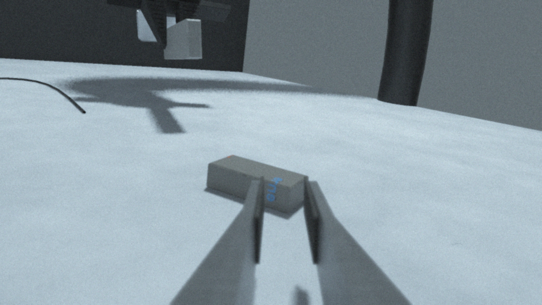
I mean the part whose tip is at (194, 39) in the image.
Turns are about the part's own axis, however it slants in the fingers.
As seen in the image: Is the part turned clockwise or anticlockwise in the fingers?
Anticlockwise
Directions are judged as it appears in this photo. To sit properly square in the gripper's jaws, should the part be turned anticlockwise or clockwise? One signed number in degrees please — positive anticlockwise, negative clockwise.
-5
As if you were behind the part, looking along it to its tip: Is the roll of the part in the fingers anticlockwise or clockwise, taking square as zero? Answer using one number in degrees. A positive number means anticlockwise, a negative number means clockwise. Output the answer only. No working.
-5
